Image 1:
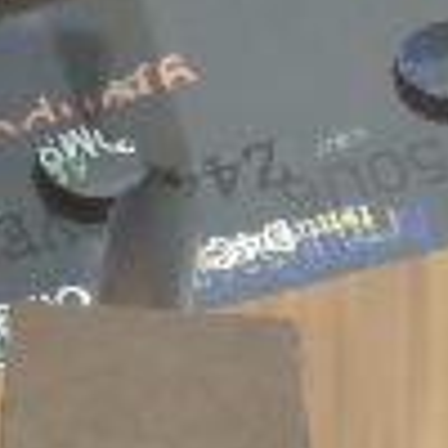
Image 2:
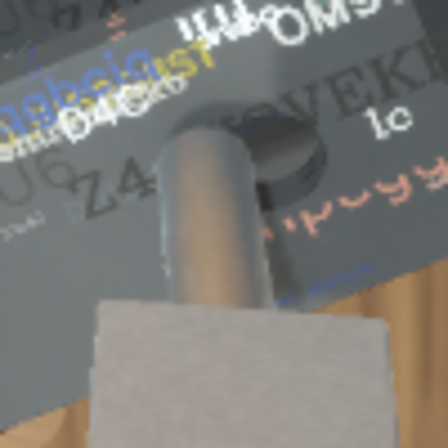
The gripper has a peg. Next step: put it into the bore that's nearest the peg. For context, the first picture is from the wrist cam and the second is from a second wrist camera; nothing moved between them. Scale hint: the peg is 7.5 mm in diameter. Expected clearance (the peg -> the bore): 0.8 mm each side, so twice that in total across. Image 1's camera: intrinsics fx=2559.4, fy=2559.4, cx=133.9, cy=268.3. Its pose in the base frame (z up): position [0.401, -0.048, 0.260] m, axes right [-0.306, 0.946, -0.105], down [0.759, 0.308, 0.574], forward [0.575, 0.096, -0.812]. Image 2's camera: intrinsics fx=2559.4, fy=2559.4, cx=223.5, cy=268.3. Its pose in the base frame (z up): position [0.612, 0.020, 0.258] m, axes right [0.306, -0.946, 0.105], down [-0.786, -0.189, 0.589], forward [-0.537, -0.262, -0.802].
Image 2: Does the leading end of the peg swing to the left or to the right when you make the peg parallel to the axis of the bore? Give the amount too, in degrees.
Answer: Left, 2°
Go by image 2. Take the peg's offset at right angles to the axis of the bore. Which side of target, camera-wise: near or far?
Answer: Near.
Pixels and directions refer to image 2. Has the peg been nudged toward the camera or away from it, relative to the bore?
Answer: Toward it
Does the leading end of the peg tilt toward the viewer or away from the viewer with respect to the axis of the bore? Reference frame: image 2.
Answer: Toward
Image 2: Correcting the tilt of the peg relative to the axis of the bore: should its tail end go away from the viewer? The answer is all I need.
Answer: No
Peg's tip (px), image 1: x=154, y=223
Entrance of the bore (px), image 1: x=89, y=177
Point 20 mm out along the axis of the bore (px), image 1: x=56, y=327
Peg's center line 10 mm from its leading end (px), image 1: x=143, y=292
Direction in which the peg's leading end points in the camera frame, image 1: [0.09, -0.53, 0.85]
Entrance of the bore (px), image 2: x=269, y=162
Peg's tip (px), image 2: x=203, y=166
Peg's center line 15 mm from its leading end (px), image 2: x=220, y=292
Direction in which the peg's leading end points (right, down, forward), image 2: [-0.09, -0.64, 0.77]
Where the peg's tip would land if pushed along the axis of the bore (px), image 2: x=200, y=145
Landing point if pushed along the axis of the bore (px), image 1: x=157, y=202
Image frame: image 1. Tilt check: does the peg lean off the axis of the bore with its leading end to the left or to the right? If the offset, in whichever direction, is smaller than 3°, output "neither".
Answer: neither
